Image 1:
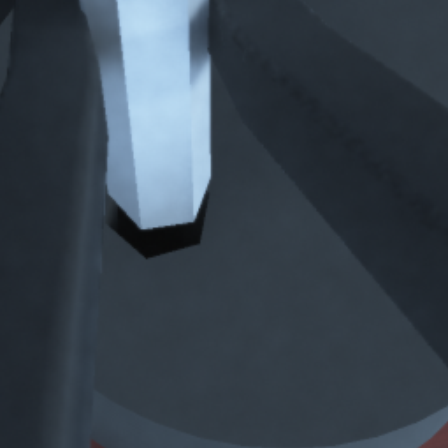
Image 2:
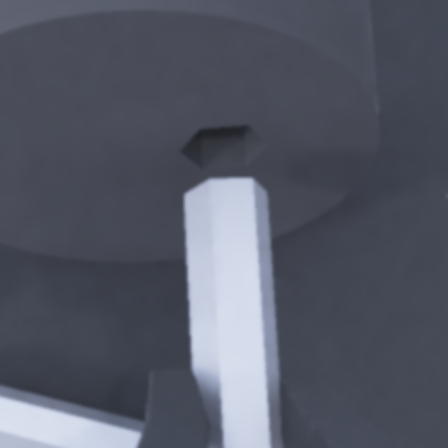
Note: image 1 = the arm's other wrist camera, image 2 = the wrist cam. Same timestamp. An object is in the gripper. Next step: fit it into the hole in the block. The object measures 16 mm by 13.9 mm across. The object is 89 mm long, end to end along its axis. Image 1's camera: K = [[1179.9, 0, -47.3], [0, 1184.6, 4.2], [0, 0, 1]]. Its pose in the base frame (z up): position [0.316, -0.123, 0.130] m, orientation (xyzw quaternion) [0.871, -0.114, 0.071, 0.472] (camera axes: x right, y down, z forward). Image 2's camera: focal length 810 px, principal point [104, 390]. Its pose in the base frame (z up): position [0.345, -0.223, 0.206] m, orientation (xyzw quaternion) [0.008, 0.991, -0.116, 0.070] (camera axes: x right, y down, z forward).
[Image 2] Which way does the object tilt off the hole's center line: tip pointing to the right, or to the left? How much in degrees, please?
1° left
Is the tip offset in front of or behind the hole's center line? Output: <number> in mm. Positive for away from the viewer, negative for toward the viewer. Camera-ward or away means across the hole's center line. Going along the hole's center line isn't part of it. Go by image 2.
0
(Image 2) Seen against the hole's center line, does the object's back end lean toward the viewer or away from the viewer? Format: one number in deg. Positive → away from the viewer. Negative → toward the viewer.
5
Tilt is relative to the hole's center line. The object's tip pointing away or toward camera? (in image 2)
toward
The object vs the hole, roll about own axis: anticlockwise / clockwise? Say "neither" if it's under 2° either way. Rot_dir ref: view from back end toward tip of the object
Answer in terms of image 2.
Clockwise
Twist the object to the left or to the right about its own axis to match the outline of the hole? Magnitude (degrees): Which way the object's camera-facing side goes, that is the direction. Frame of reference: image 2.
8° left
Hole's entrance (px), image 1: [157, 207]
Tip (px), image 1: [159, 185]
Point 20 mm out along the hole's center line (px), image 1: [159, 155]
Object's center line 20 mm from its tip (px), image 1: [154, 119]
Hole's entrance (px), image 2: [224, 148]
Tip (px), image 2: [225, 193]
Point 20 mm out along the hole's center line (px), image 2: [227, 242]
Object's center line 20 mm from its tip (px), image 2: [231, 293]
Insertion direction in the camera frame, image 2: [0.00, -0.97, 0.23]
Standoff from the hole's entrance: 10 mm
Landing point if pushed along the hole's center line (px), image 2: [223, 147]
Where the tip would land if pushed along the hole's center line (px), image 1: [158, 209]
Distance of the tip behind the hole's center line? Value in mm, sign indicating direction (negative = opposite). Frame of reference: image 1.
0
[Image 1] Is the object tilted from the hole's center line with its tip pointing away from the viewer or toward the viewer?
Toward
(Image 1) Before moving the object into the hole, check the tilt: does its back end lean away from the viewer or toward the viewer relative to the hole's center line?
Away
